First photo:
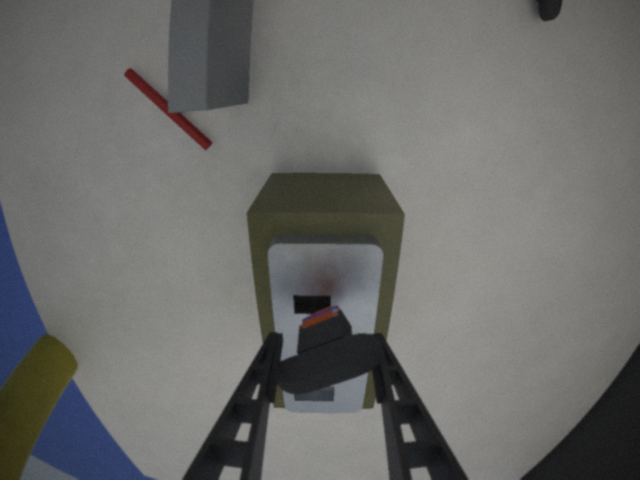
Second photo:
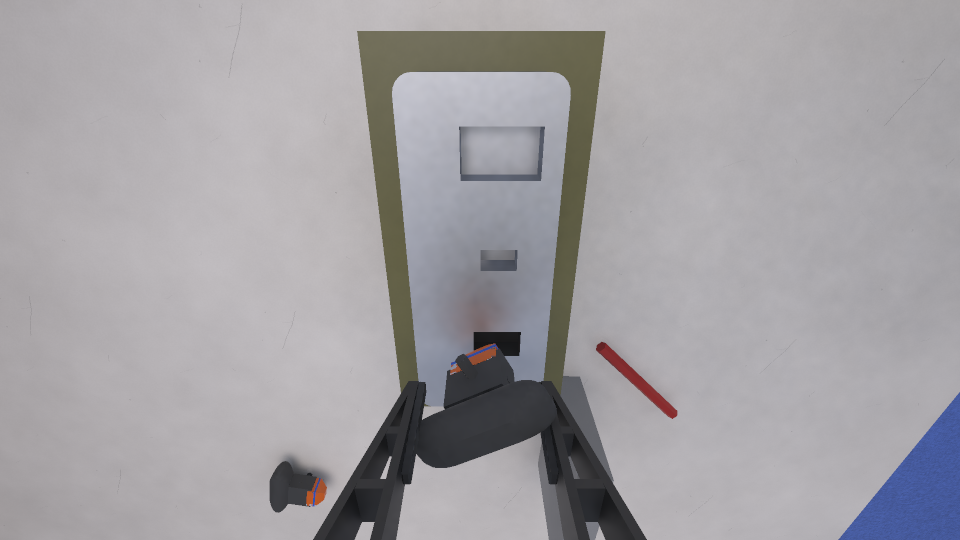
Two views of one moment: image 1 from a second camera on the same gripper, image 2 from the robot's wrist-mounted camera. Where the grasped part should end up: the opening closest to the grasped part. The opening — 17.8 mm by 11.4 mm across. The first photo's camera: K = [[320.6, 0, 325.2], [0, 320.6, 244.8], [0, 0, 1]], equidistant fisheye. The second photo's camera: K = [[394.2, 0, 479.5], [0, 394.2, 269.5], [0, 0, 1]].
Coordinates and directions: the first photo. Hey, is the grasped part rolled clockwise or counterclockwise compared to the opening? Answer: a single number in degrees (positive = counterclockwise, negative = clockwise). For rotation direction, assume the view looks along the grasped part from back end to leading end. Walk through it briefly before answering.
Across its leading end, its midline runs from [317, 316] to [333, 310]
Matched to the opening, that would run from [316, 313] to [334, 313]
So it's rolled about 28° counterclockwise
So: 28
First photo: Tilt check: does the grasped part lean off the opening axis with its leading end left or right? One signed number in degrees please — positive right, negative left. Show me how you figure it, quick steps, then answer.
Leading end at [325, 313]
30 mm back along its center line: [325, 361]
If it were straight, that would be at [325, 361]
The difference has a component of 0.0 px left
At about 2.59 px/mm, that's 0.0 / 2.59 = 0.0 mm
Its back end leans asin(0.0 / 30) = 0° that way
So: 0
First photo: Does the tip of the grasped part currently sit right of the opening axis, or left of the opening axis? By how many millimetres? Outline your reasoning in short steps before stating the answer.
Leading end at [325, 313], opening at [312, 305]
Gap along the axis ≈ 5.9 mm
Pushed straight in, it lands at [325, 305]
Its miss has a component of 13.3 px right
Scale that way ≈ 2.11 px/mm
Offset = 13.3 / 2.11 = 6.3 mm
So: Right, 6.3 mm
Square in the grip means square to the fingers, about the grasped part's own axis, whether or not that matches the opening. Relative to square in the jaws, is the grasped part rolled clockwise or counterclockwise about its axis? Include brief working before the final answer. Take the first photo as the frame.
Across its leading end, its midline runs from [317, 316] to [333, 310]
Square in the fingers, that would run from [316, 313] to [334, 313]
So it's rolled about 28° counterclockwise
So: Counterclockwise
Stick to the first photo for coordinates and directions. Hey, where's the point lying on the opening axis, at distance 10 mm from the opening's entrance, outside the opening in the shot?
[311, 318]
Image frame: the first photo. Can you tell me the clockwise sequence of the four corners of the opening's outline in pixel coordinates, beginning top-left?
[292, 295], [331, 295], [330, 314], [294, 314]
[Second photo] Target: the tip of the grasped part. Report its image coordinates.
[480, 354]
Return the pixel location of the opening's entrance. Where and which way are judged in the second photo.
[496, 344]
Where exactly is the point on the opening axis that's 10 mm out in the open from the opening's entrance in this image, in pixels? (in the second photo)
[497, 361]
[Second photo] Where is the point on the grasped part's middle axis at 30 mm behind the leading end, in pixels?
[480, 418]
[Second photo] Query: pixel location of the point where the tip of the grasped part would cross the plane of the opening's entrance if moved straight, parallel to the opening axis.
[480, 344]
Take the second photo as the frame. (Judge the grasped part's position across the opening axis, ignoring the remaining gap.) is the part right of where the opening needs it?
no
